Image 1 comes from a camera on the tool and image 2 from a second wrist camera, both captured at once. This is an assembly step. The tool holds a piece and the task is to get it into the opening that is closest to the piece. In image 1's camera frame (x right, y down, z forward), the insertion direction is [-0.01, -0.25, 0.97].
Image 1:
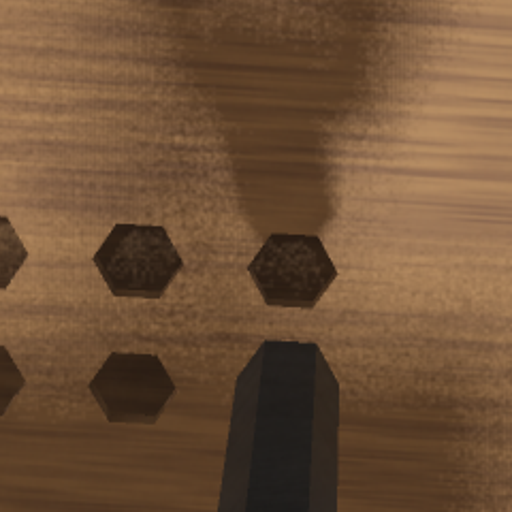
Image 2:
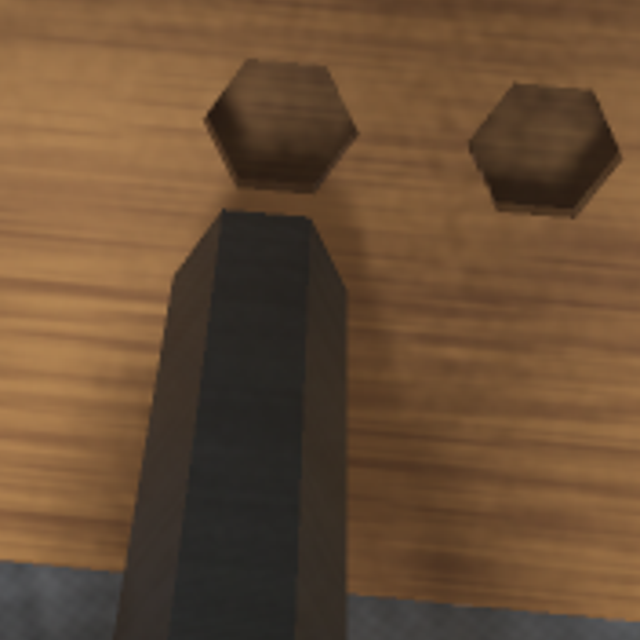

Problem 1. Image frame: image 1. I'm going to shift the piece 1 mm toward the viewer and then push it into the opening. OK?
Not yet. That move goes the wrong way. Move the piece 1 mm away from the viewer. Then guide it straight in.
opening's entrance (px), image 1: (292, 271)
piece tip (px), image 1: (287, 381)
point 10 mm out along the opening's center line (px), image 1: (290, 305)
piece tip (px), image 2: (260, 284)
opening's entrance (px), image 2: (280, 127)
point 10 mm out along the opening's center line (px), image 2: (276, 169)
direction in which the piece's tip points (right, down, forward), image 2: [0.05, -0.38, 0.92]
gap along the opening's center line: 31 mm
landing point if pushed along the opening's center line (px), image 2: (274, 138)
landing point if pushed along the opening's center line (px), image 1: (295, 264)
